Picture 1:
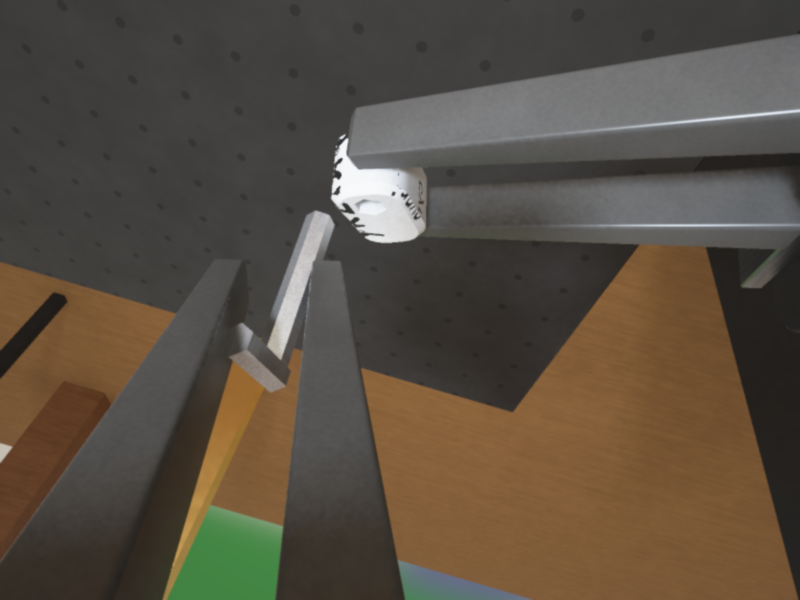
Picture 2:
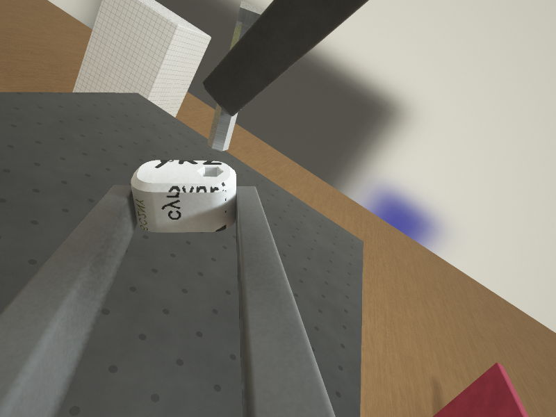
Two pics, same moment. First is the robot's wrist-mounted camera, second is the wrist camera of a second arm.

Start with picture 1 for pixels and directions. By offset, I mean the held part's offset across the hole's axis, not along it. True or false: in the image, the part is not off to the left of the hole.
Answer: False
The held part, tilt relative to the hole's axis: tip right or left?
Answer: Right
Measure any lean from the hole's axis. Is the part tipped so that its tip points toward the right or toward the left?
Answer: Its tip points toward the right.
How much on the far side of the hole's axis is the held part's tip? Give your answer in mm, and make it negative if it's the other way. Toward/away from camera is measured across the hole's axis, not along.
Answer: 3
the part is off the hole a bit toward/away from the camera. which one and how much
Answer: away, 3 mm
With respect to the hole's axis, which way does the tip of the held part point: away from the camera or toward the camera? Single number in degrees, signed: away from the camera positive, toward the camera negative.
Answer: 10.8
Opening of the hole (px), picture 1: (369, 207)
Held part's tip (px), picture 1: (321, 218)
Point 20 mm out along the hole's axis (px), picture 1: (364, 286)
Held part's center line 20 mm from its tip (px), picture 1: (296, 288)
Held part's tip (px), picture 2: (217, 147)
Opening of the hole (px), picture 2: (210, 171)
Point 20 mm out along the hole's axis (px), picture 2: (208, 106)
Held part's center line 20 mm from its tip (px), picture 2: (232, 87)
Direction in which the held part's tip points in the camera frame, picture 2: [-0.30, 0.86, 0.41]
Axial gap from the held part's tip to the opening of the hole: 3 mm
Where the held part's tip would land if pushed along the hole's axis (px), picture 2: (217, 155)
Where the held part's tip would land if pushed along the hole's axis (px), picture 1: (322, 208)
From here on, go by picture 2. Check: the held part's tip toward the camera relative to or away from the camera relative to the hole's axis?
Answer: Away
